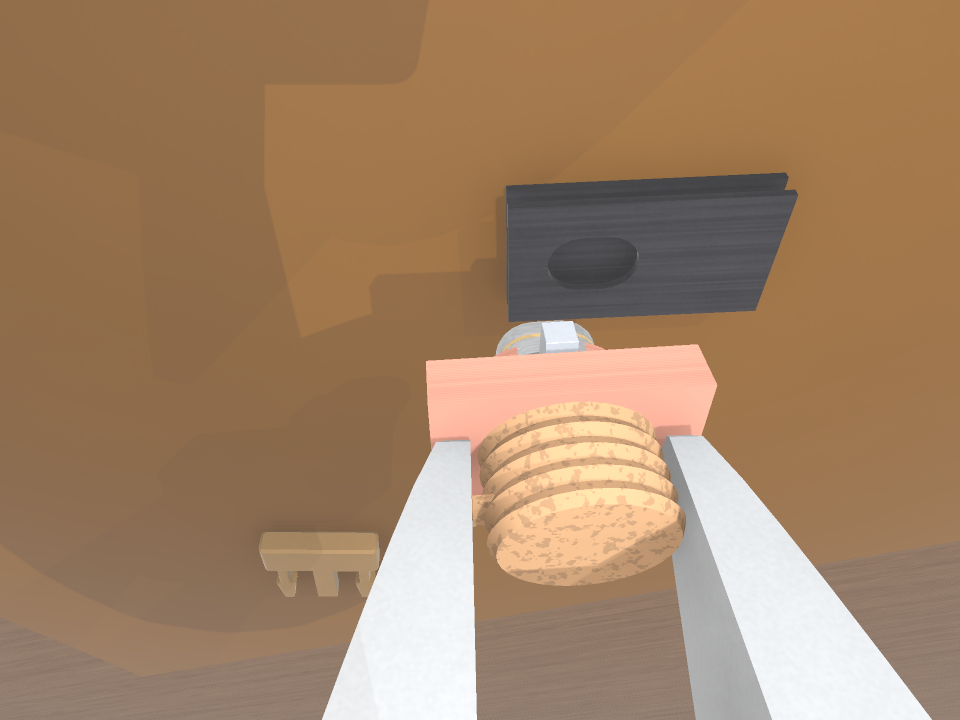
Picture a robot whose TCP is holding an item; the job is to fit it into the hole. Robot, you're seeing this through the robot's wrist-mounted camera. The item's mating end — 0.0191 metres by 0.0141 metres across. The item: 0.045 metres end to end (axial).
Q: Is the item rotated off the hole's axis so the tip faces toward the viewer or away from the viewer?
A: Away
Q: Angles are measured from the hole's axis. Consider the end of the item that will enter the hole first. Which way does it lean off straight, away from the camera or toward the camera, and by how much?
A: Away from the camera, 5°
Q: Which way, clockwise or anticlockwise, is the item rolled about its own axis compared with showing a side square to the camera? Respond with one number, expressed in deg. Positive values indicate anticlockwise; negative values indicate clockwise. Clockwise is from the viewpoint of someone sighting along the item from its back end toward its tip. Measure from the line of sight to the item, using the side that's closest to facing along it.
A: -13
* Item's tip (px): (543, 347)
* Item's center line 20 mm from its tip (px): (561, 423)
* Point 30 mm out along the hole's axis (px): (615, 371)
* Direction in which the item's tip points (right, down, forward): [-0.08, -0.67, 0.73]
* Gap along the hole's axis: 21.5 mm
